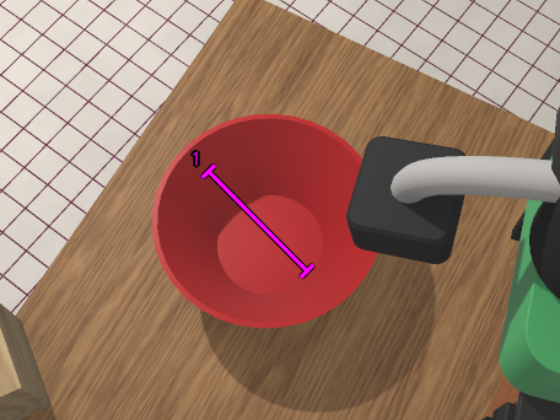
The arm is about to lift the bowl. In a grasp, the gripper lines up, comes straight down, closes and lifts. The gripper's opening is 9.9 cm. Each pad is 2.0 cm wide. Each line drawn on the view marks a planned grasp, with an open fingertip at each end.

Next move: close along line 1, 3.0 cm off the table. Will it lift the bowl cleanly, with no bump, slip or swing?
No
